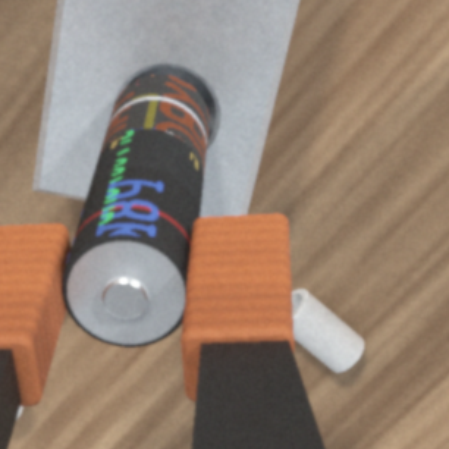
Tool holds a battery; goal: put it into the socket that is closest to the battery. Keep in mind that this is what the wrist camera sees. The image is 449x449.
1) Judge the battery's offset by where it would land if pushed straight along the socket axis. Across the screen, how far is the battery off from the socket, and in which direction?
1 mm to the left

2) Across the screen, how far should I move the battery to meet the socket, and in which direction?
1 mm to the right

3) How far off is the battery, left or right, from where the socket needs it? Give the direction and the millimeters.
1 mm left
